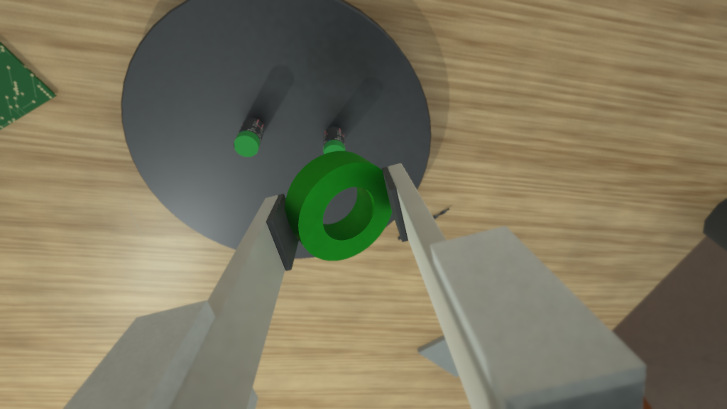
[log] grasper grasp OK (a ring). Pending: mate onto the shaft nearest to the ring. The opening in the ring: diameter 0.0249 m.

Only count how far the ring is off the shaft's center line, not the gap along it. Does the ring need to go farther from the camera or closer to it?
Farther from the camera, by 5.9 mm.
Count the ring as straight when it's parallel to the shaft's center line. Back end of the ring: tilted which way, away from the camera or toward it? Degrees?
Toward the camera, 7°
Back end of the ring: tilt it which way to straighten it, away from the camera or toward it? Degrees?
Away from the camera, 7°
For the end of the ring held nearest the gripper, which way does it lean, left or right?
right
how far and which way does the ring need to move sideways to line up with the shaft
1.2 mm right
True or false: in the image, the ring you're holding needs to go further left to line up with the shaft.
False
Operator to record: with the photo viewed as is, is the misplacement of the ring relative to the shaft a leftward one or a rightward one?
Leftward
